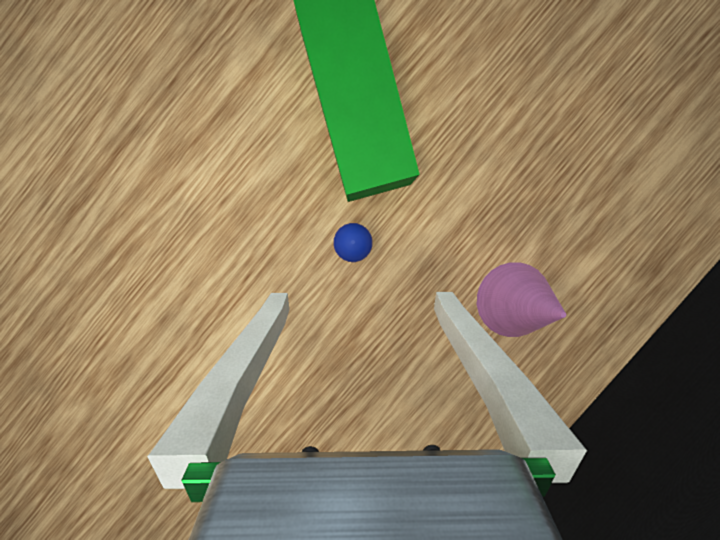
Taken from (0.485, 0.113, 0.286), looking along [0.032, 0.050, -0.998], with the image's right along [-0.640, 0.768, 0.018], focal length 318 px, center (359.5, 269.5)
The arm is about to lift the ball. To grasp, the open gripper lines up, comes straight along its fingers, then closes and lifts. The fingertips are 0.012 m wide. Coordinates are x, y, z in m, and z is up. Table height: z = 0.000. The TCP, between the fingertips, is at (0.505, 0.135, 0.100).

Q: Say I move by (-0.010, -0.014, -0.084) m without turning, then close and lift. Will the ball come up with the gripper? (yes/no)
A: no

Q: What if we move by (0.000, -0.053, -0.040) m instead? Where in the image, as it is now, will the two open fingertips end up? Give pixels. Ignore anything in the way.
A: (241, 245) and (364, 244)

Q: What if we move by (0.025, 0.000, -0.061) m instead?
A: (284, 314) and (394, 313)
